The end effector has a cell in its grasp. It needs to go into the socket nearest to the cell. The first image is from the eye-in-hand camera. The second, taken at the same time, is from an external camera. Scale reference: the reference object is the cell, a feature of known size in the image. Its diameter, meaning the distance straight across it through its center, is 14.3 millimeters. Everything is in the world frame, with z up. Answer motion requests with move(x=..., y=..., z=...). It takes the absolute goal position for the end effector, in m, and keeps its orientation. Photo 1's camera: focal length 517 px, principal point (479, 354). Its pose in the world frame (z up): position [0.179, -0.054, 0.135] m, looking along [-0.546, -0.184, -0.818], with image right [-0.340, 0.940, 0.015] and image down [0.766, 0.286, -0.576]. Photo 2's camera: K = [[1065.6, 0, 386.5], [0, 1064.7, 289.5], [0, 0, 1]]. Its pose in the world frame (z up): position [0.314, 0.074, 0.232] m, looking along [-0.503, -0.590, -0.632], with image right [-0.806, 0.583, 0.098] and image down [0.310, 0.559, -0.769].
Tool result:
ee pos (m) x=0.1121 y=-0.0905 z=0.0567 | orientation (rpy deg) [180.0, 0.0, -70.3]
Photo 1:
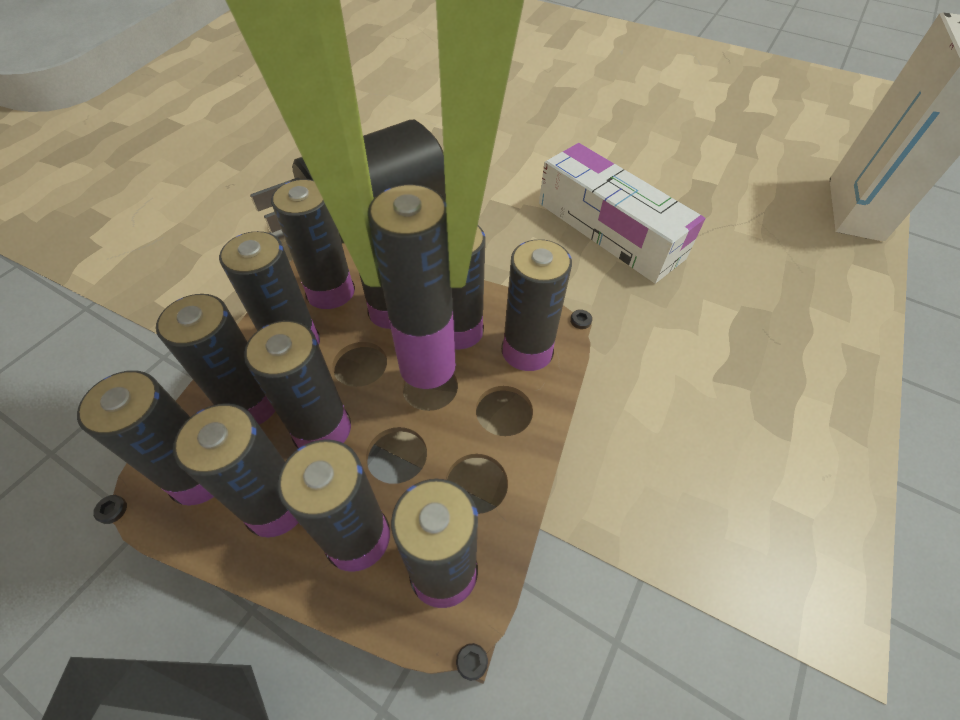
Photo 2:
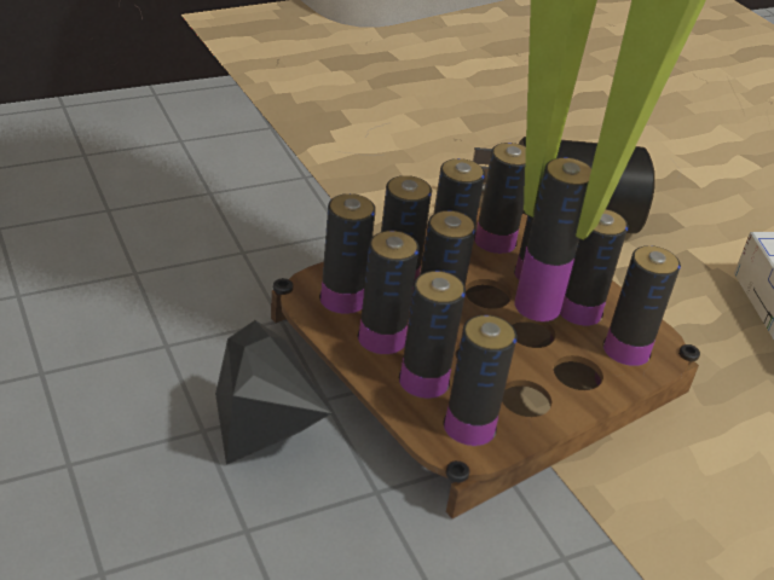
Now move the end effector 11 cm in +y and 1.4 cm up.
move(x=0.1121, y=0.0195, z=0.0707)

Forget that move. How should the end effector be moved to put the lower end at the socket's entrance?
move(x=0.1118, y=-0.0906, z=0.0462)

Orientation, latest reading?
[180.0, 0.0, -70.3]
